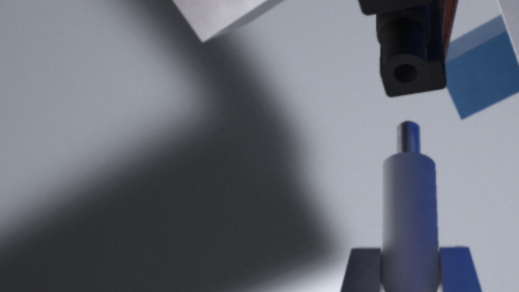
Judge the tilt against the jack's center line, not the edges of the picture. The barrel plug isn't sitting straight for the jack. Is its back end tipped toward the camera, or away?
Away
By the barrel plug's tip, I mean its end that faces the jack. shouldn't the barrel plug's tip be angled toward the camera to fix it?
no
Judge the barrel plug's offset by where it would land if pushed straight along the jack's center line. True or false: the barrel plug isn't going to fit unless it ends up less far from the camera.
False
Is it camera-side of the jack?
Yes.
